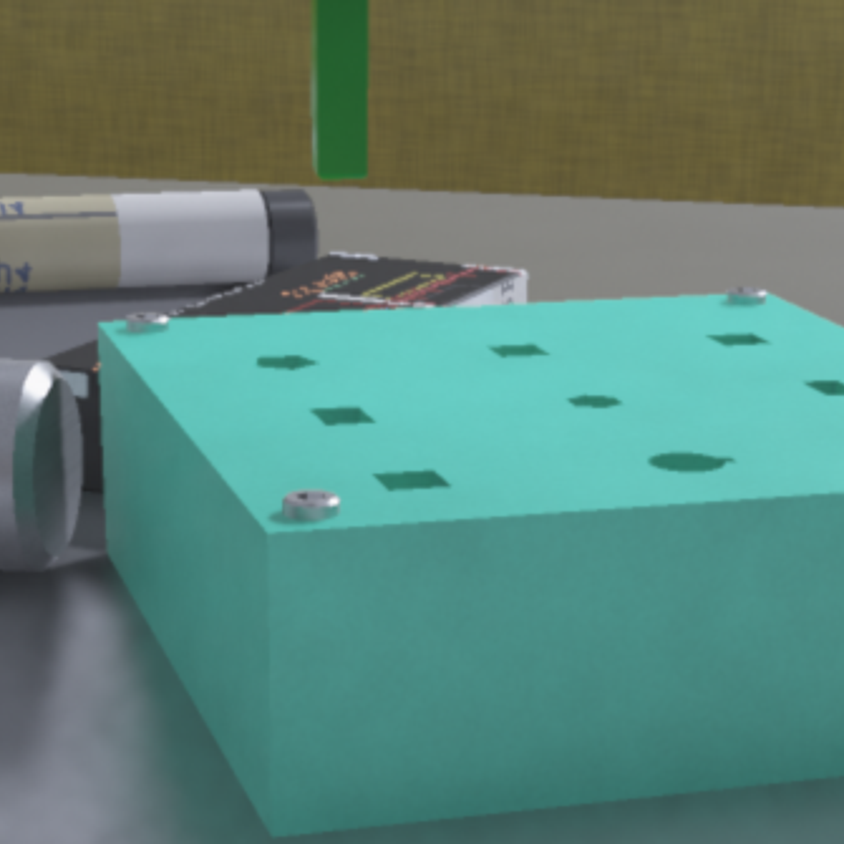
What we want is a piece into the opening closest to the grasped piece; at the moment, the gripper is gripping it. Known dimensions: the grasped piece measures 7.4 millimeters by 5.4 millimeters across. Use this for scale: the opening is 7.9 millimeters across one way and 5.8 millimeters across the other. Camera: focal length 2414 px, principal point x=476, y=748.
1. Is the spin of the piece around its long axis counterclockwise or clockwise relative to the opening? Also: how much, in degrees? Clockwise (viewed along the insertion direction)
Clockwise, 10 deg
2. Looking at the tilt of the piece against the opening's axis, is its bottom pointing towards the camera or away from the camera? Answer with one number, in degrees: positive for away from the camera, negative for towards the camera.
0
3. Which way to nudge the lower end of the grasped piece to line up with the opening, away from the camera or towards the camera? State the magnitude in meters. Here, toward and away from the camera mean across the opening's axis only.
Away, 0.0009 m
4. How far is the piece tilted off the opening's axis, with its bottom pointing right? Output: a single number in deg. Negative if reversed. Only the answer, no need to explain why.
0
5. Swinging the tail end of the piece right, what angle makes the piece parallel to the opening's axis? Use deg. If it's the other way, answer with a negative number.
0
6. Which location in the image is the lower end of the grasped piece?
x=339, y=175
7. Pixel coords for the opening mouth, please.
x=342, y=415
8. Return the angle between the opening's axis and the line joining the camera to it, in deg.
76 deg
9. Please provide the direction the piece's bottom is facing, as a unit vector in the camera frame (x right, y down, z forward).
[-0.02, 0.93, 0.37]
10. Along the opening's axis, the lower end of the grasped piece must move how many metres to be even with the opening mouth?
0.0263 m
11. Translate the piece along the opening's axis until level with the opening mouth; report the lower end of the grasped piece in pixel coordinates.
x=340, y=417
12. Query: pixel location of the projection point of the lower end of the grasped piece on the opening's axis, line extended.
x=341, y=173
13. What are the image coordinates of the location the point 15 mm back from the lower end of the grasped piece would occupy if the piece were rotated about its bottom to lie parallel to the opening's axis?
x=339, y=27
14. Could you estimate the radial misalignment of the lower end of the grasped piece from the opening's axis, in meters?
0.0009 m
